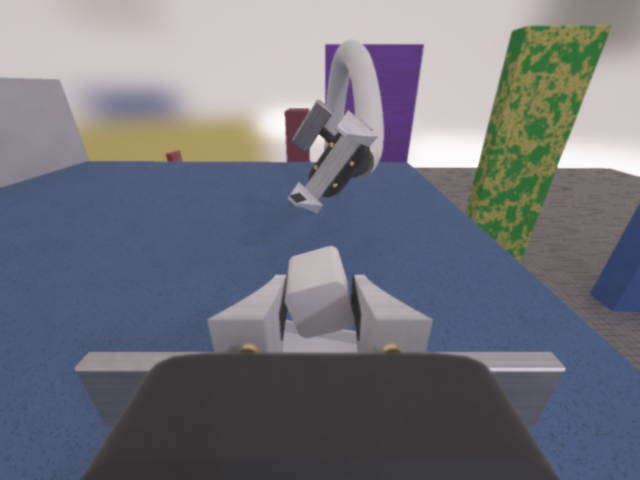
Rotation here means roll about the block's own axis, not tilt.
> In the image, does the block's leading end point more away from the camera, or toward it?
away

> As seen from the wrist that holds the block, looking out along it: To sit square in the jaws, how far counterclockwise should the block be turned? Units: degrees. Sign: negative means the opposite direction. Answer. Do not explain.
-16.6

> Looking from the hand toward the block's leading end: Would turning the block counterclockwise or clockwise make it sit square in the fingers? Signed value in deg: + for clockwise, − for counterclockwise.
16.6

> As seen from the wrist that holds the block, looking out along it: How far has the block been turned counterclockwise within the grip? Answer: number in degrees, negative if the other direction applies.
16.6

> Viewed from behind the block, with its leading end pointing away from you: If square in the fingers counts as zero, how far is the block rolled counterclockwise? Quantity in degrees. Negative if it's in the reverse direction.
16.6
